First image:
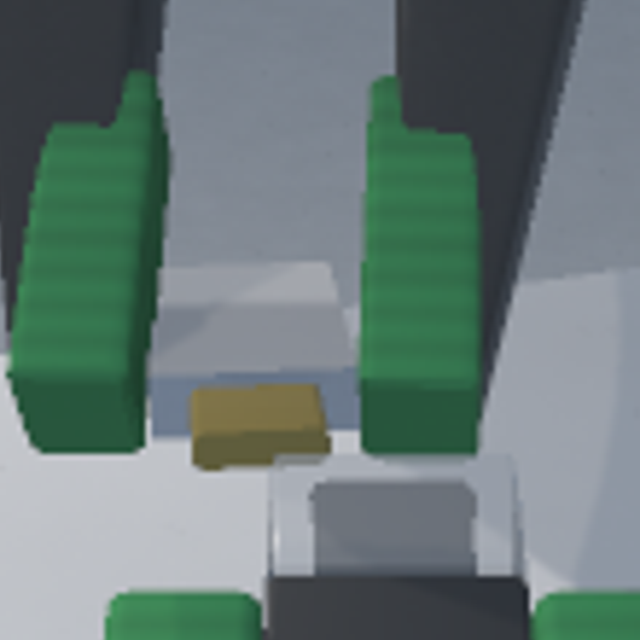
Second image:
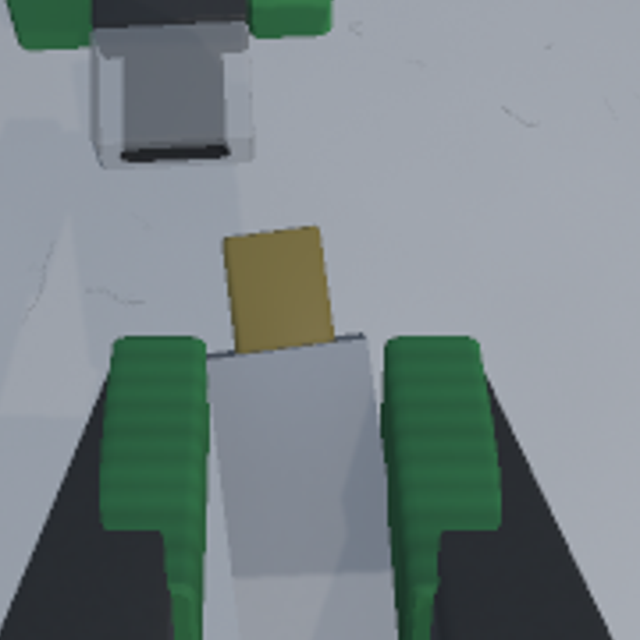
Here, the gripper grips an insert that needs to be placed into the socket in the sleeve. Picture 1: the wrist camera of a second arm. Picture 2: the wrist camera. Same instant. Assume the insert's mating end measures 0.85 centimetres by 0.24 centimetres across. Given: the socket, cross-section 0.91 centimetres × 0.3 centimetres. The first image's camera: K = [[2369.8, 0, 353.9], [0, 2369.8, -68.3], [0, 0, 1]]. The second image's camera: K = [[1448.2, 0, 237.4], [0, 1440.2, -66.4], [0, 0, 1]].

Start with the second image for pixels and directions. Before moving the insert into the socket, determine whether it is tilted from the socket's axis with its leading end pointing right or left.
Left

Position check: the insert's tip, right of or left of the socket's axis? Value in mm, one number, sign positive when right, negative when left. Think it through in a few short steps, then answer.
Leading end at (270, 231), socket at (175, 154)
Gap along the axis ≈ 7.0 mm
Pushed straight in, it lands at (265, 153)
Its miss has a component of 90.5 px right
Scale that way ≈ 11.43 px/mm
Offset = 90.5 / 11.43 = 7.9 mm
Answer: 7.9

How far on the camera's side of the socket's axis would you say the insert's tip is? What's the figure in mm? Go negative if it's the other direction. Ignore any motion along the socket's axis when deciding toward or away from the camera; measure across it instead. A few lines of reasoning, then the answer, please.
The second image: leading end at (270, 231), socket at (175, 154)
The first image: leading end at (261, 449), socket at (393, 505)
Let g be the gap along the axis, d the offset away from the second image's camera, and s the offset to the right in the second image
s ≈ 7.9 mm
In the second image it looks 6.9 mm out along the axis: 0.95 g + 0.32 d - 0.01 s = 6.9
In the first image it looks 3.5 mm out along the axis: 0.6 g - 0.8 d = 3.5
Solving: g = 7.0 mm, d = 0.9 mm
Answer: -0.9

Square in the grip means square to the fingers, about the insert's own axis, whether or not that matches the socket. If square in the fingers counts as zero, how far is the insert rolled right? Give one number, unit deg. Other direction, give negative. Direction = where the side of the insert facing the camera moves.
2

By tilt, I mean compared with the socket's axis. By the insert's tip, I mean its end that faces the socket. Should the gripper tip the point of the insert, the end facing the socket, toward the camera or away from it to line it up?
Away from it

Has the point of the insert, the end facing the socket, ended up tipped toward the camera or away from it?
Toward the camera
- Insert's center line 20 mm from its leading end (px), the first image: (249, 360)
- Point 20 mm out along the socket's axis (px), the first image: (388, 317)
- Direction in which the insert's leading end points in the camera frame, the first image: [0.08, 0.09, -0.99]
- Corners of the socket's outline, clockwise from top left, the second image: (121, 151), (226, 145), (227, 156), (124, 162)
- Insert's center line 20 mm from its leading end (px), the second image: (302, 473)
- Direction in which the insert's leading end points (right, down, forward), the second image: [-0.13, -0.98, 0.16]
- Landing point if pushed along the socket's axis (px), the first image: (256, 521)

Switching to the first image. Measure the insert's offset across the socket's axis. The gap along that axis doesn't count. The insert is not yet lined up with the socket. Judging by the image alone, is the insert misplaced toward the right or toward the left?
Toward the left

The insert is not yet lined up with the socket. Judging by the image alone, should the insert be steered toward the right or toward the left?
Toward the right
